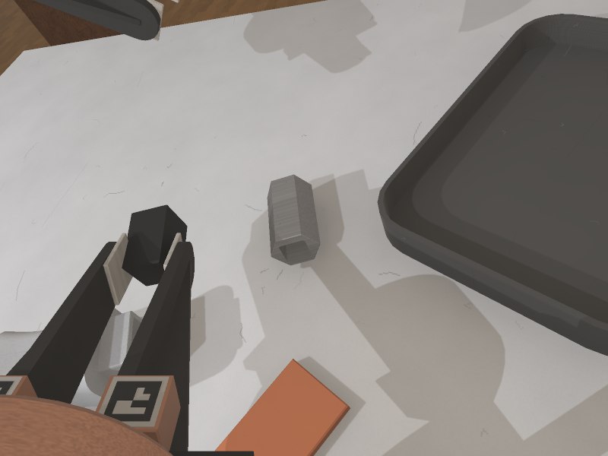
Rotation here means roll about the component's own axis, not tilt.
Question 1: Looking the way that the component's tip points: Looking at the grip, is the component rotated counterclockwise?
yes
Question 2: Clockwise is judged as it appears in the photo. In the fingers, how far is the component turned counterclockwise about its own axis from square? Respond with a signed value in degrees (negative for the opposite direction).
17
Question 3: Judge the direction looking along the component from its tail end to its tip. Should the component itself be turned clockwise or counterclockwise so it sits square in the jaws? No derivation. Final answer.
clockwise
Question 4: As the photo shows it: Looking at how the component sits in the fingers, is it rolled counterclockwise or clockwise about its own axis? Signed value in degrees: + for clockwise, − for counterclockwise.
-17
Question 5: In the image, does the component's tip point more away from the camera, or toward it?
away
